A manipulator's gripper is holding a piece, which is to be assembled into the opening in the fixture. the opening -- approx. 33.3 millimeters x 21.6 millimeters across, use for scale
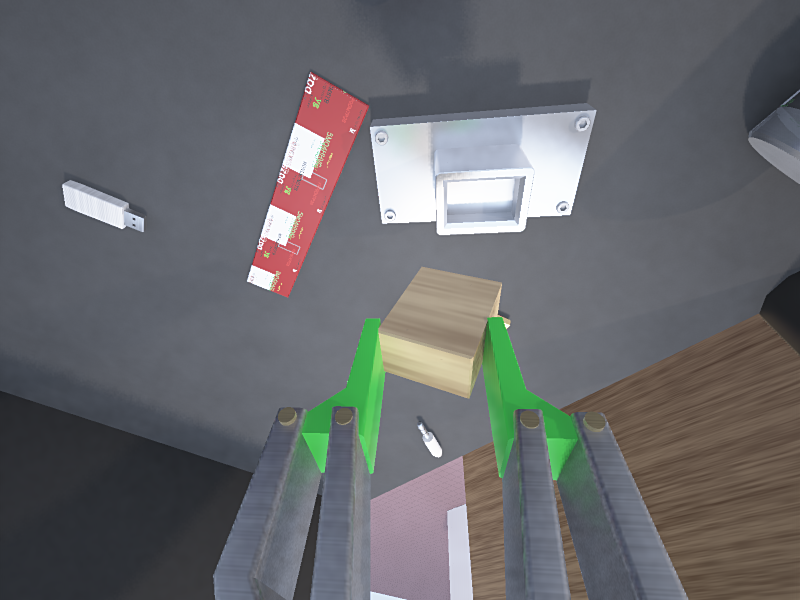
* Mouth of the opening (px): [482, 203]
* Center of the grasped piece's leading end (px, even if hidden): [459, 294]
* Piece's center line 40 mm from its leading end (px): [423, 364]
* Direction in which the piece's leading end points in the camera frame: [0.42, -0.59, 0.69]
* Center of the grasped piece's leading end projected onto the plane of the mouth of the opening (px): [453, 232]

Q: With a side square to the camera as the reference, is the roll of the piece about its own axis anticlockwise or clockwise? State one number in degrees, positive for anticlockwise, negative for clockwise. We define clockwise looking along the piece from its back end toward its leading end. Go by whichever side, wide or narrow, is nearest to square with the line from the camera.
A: 18.4

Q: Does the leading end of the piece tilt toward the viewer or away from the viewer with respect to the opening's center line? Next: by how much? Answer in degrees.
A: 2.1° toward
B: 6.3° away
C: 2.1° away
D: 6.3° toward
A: B

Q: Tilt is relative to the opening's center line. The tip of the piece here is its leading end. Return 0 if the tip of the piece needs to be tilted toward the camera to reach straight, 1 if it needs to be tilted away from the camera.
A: 0

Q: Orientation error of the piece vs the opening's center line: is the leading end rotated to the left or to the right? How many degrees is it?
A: Right, 20.2°

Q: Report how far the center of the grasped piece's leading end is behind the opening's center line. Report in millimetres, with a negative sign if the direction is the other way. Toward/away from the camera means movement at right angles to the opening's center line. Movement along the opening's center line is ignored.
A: 12.2

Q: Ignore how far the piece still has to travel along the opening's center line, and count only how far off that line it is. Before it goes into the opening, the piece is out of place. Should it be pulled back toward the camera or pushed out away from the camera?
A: Pulled back
